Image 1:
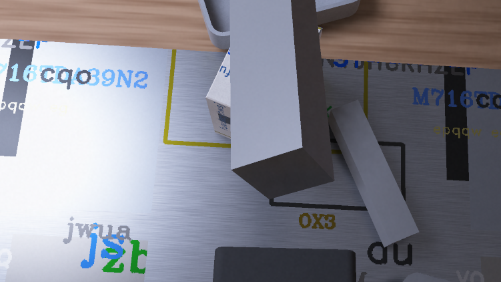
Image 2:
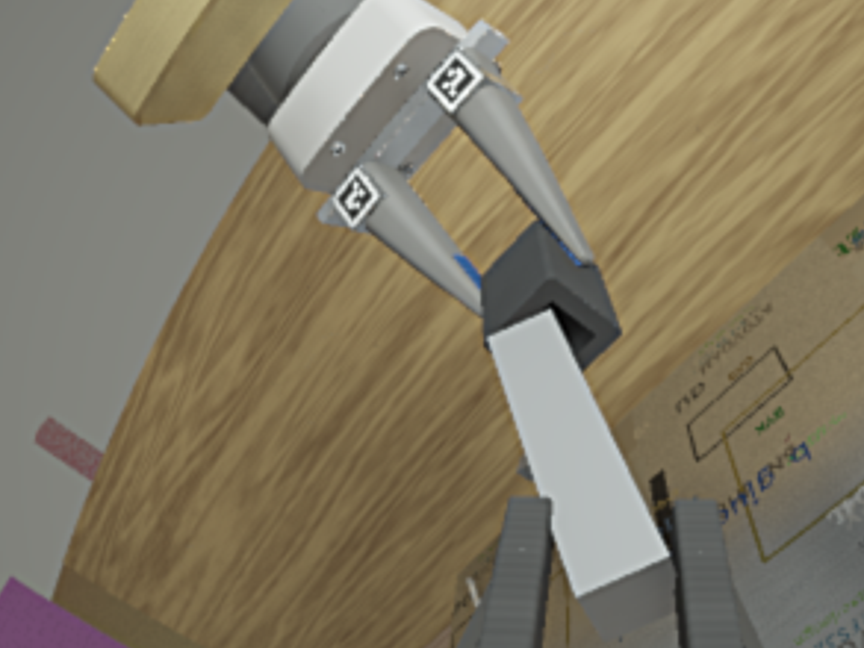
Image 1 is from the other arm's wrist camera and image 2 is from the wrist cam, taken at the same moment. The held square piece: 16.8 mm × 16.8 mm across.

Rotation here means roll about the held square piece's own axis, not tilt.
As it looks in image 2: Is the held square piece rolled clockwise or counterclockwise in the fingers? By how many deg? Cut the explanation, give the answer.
18 degrees counterclockwise
